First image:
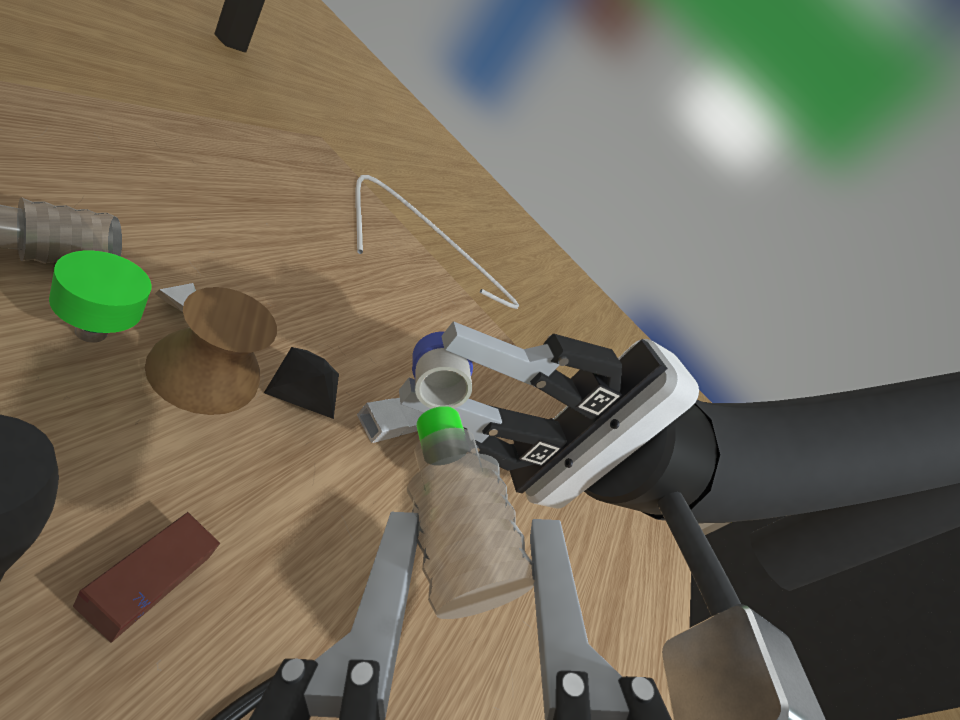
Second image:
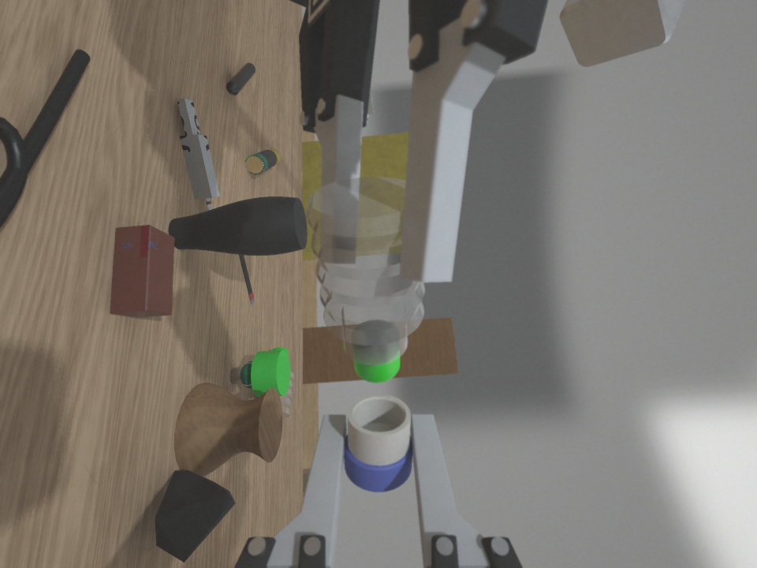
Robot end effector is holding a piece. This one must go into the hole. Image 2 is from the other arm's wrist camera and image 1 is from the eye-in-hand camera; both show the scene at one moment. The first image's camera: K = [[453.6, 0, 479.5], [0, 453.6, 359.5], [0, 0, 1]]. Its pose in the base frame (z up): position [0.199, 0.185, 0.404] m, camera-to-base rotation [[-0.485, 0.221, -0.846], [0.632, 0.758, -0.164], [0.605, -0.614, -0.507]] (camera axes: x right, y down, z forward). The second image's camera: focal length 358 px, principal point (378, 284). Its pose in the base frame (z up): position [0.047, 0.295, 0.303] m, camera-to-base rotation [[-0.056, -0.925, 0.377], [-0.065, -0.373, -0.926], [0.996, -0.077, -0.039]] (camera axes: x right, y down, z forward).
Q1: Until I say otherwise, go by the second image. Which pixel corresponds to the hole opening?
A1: (379, 413)
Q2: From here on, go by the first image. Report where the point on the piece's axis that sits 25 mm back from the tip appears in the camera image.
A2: (453, 478)
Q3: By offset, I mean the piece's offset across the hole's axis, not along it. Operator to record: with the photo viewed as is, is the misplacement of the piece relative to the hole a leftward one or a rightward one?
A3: Leftward
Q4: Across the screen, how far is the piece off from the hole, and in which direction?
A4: 3.0 mm to the left
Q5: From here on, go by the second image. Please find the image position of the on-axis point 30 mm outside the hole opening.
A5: (380, 340)
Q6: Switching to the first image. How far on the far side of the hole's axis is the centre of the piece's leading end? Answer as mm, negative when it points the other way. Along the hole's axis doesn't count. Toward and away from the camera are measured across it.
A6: -0.8
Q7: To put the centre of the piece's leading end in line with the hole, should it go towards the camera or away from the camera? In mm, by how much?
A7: 0.8 mm away
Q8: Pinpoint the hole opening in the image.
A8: (443, 389)
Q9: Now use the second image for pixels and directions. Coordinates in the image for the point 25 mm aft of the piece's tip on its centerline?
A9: (373, 311)
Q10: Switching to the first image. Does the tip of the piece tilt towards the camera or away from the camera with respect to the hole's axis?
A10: Towards
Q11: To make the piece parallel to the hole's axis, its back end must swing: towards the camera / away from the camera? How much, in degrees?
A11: 12 degrees towards
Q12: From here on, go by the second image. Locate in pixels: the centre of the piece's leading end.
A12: (377, 365)
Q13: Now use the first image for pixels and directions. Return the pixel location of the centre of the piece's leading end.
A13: (437, 419)
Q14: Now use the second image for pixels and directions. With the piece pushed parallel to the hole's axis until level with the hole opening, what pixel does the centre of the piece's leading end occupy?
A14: (376, 408)
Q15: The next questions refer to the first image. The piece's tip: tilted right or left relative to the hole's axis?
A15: Left
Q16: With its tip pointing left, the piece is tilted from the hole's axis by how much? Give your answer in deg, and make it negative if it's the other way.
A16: 11
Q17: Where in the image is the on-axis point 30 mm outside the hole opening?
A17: (446, 443)
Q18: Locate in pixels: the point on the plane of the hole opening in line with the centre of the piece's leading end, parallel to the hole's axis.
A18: (436, 388)
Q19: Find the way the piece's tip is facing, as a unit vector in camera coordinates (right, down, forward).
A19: [-0.28, -0.73, 0.63]
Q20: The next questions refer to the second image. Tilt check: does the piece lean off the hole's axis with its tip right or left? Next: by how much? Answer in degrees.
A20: 3 degrees right
